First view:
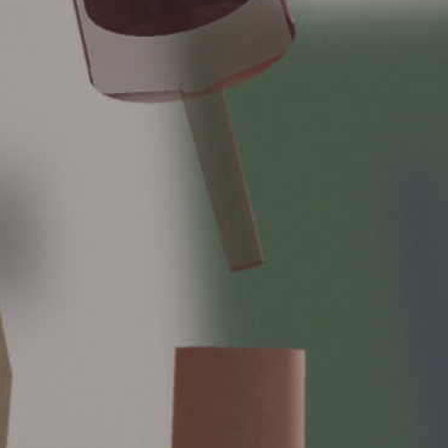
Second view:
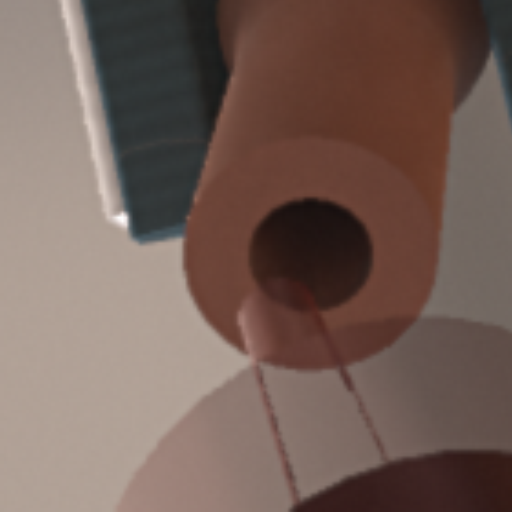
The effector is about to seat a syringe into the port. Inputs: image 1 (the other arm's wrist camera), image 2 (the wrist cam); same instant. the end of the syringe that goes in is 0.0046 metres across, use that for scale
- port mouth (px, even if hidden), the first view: x=239, y=349
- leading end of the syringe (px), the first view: x=246, y=266
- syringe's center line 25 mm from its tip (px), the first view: x=191, y=48
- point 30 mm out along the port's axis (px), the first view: x=246, y=69
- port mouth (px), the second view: x=311, y=255
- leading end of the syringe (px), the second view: x=277, y=313
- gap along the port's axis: 8.3 mm
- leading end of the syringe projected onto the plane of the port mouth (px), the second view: x=294, y=235
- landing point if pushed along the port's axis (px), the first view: x=244, y=349
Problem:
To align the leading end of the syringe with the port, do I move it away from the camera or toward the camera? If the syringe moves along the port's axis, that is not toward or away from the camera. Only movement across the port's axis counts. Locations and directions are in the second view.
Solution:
away
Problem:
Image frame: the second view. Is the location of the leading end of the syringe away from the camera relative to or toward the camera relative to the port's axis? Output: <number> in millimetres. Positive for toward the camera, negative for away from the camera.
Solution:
1.0
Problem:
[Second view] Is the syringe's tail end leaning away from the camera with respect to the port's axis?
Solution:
no
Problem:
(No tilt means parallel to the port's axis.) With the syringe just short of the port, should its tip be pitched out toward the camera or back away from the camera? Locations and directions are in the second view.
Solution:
Out toward the camera
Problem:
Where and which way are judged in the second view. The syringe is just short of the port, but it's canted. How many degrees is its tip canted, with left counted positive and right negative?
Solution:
+15°
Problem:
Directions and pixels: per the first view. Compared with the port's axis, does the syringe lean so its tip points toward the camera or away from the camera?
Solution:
toward
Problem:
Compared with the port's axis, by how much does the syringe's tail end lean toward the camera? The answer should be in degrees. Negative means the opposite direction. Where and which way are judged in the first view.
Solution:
-4
